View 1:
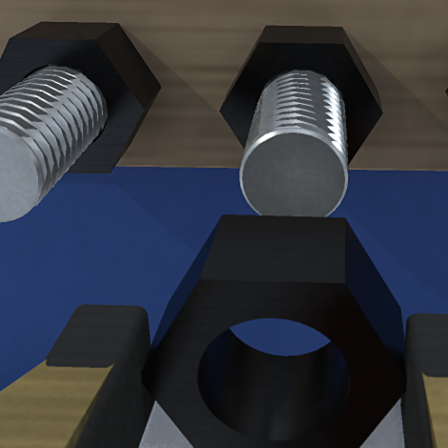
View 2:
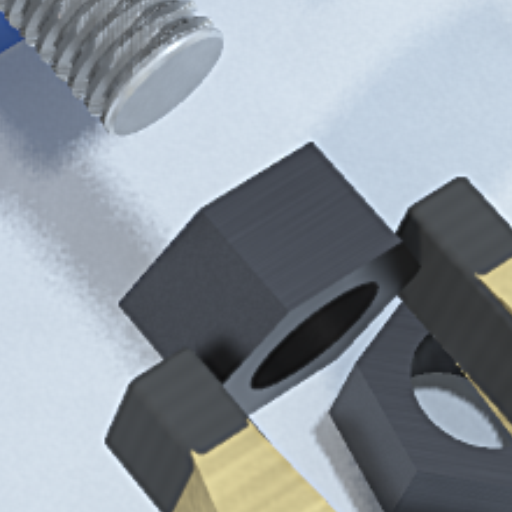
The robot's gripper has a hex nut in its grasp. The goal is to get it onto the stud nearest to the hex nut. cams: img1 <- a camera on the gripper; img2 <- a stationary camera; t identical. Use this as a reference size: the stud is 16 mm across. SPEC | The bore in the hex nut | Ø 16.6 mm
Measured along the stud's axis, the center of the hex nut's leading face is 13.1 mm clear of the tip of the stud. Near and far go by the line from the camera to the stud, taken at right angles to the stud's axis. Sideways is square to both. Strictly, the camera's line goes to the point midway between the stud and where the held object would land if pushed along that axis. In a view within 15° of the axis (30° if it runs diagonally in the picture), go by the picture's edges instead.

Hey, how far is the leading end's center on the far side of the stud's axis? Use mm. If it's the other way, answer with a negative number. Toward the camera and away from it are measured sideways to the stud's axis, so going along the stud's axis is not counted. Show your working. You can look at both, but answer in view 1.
View 1: leading end at (284, 303), stud at (293, 180)
View 2: leading end at (227, 235), stud at (168, 86)
Let g be the gap along the axis, d the offset away from view 1's camera, and s the offset to the right in view 1
s ≈ 0.5 mm
In view 1 it looks 15.7 mm out along the axis: 0.45 g + 0.9 d - 0.01 s = 15.7
In view 2 it looks 15.2 mm out along the axis: 0.96 g + 0.23 d + 0.17 s = 15.2
Solving: g = 13.1 mm, d = 10.9 mm
Final answer: 10.9
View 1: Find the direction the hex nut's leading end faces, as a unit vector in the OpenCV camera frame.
[0.02, -0.34, 0.94]
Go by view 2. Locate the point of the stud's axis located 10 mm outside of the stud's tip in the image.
(234, 157)
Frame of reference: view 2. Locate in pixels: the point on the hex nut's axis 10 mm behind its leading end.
(291, 309)
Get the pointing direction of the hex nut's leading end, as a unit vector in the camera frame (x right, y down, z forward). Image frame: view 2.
[-0.55, -0.69, 0.47]
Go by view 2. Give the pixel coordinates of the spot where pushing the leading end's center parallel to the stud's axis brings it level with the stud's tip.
(143, 143)
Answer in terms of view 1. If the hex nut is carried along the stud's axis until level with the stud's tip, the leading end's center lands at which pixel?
(290, 247)
